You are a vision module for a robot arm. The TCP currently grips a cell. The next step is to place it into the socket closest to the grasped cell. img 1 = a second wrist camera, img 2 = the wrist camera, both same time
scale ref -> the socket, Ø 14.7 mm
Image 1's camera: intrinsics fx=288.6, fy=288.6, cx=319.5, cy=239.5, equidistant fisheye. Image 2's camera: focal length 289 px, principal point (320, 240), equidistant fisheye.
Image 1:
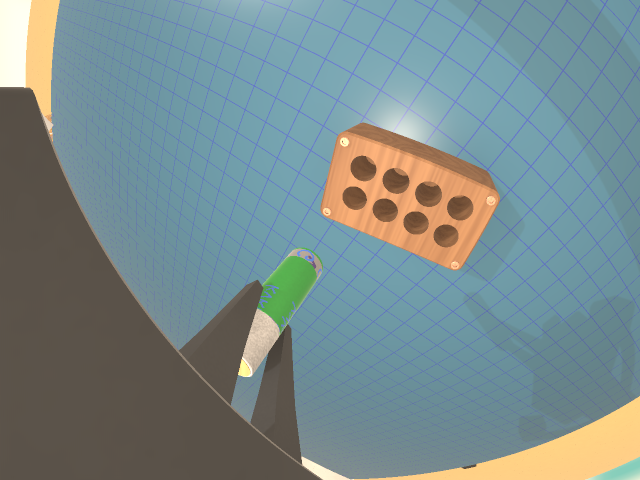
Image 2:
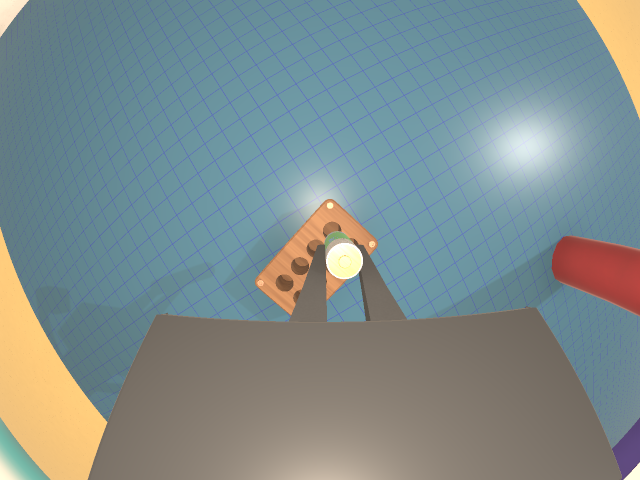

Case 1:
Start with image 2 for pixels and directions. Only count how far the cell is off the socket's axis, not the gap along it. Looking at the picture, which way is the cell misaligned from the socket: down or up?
Down
